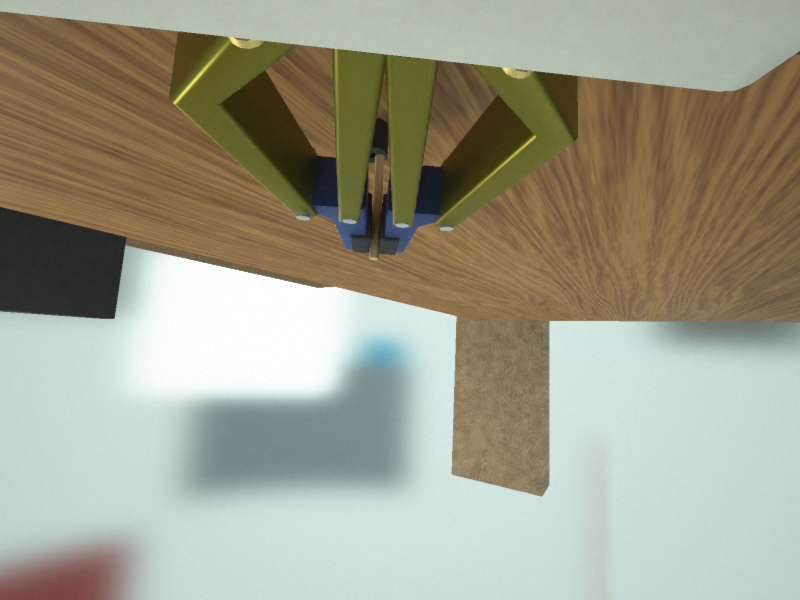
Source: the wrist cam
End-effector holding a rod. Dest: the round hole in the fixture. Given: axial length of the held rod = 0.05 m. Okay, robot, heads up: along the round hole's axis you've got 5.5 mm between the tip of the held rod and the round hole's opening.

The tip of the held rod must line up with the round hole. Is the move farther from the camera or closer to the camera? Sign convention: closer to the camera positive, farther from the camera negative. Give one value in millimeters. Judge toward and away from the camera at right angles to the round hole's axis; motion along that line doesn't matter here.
-10.2
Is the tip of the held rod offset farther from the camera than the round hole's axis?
no
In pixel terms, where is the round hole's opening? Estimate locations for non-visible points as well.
[371, 155]
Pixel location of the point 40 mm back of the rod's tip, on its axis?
[375, 238]
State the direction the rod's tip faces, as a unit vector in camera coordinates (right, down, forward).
[0.05, -0.99, 0.12]
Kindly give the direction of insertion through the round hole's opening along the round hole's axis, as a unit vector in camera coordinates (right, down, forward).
[0.05, -0.99, 0.12]
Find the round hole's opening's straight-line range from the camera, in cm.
19.9 cm
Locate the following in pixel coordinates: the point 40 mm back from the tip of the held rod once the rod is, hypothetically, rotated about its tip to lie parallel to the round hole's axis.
[375, 238]
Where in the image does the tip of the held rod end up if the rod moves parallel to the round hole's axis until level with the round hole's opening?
[380, 145]
